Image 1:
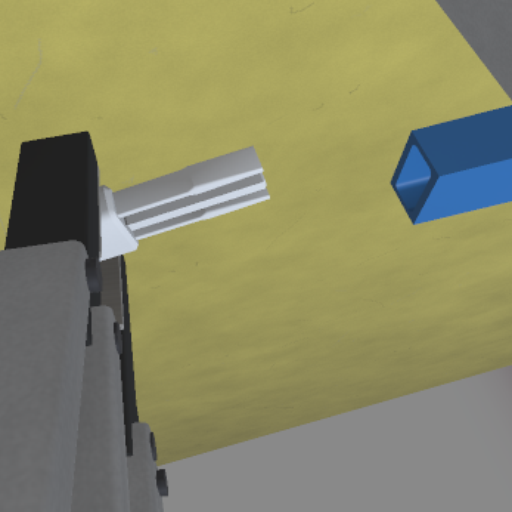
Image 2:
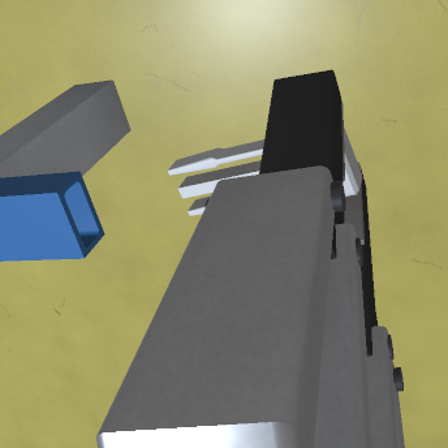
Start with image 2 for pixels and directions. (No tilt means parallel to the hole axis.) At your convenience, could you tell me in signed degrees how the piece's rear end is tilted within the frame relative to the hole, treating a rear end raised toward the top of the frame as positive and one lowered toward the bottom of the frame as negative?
+7°
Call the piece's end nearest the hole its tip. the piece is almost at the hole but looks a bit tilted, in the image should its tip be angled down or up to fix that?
its tip should be angled up.
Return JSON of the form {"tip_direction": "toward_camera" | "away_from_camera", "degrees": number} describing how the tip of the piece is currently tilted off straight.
{"tip_direction": "away_from_camera", "degrees": 5}
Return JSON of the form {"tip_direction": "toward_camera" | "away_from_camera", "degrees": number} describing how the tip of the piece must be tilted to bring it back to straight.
{"tip_direction": "toward_camera", "degrees": 5}
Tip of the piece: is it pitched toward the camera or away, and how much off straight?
Away, 5°
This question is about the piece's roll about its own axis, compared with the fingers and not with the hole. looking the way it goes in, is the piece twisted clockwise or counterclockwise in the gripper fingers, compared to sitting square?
clockwise
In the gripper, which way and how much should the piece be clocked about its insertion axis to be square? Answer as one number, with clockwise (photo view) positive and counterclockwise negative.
-18°
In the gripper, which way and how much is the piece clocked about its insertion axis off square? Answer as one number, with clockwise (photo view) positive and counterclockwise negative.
18°
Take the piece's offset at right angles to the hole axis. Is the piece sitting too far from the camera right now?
Yes
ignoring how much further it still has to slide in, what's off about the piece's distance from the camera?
it's too far
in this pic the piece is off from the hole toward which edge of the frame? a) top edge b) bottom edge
a
